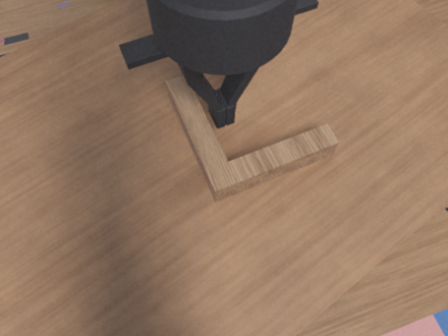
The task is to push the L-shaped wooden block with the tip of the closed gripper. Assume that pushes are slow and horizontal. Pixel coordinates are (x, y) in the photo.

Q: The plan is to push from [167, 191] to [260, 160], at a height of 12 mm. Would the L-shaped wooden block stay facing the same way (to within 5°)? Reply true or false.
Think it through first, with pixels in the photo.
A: In the photo, it goes mostly right.
The center of mass is at [235, 145].
The push's line passes below the center of mass.
Pushing right, below the center of mass, turns it counterclockwise.
Answer: false
